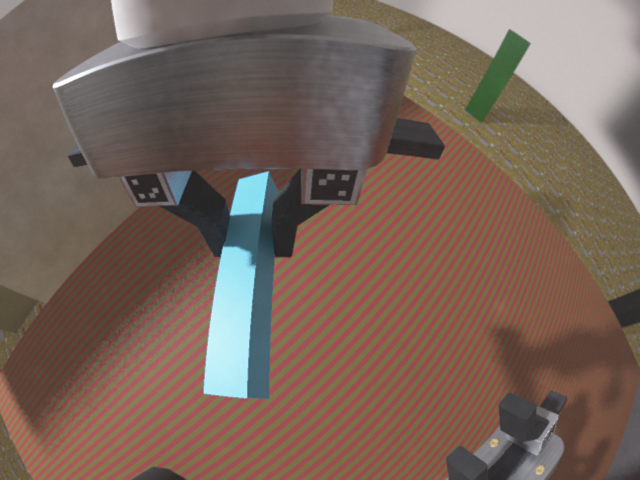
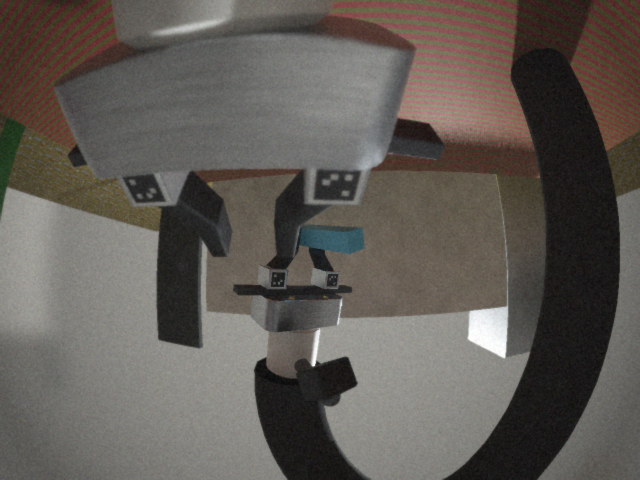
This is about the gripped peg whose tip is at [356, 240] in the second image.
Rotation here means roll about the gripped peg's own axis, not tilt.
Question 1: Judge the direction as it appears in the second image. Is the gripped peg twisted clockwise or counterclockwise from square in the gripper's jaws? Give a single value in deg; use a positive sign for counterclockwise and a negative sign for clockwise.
19

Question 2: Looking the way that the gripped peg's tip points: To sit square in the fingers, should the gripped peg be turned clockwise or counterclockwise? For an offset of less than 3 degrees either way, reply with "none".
counterclockwise

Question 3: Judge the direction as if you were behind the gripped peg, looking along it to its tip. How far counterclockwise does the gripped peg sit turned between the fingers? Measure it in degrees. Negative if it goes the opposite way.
-19
